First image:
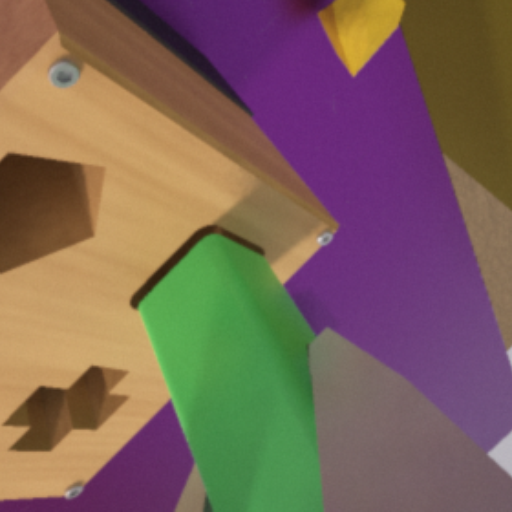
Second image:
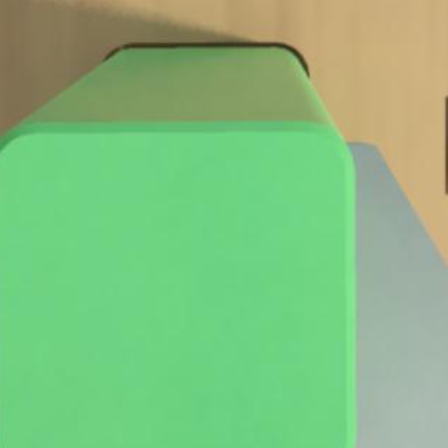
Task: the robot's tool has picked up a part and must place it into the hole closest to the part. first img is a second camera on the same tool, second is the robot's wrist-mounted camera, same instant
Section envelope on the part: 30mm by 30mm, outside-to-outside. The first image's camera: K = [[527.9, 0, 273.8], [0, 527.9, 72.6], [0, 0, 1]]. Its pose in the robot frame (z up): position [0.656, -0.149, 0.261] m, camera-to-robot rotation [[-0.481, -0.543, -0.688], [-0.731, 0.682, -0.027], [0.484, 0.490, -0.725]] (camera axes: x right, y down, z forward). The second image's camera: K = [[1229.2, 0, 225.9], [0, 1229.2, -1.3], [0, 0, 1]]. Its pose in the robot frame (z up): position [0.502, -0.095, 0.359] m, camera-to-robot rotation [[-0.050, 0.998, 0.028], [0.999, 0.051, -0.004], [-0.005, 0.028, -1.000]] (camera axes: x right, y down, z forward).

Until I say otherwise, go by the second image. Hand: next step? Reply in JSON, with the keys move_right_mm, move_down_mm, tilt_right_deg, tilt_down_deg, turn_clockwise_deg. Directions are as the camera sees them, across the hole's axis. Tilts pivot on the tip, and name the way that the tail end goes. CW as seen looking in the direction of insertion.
{"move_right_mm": 0.0, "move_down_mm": 0.6, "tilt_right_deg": 0, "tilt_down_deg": 0, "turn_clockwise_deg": 0}
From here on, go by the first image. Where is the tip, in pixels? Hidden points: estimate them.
(204, 281)
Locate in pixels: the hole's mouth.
(201, 277)
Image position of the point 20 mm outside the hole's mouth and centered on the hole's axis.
(231, 336)
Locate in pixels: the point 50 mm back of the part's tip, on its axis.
(295, 459)
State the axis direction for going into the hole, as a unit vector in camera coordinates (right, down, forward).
[-0.48, -0.49, 0.72]
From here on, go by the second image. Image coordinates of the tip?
(204, 145)
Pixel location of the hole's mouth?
(204, 147)
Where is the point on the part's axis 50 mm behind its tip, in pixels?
(190, 211)
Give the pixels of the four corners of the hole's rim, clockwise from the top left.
(98, 43), (309, 41), (310, 251), (100, 253)
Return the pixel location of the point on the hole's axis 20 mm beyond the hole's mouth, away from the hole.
(201, 169)
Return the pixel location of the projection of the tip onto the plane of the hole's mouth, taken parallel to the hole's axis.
(204, 144)
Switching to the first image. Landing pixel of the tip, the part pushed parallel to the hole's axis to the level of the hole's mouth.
(202, 277)
